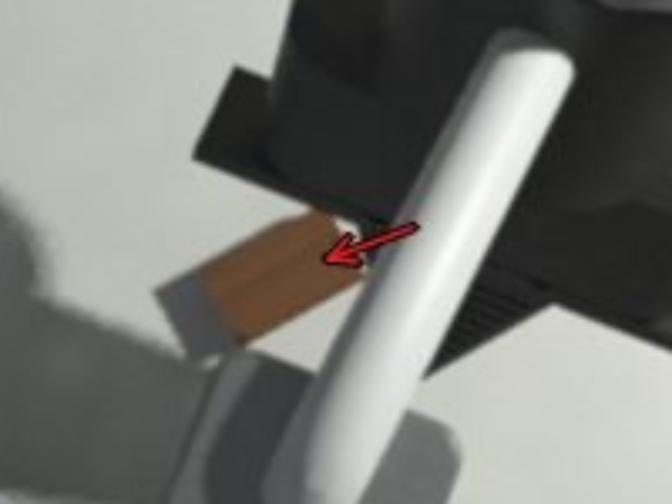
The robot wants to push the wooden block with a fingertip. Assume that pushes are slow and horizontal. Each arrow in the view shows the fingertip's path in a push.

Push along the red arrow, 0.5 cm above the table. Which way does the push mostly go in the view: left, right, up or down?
left

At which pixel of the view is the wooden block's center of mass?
(282, 276)

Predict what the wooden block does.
It slides along with almost no turn.
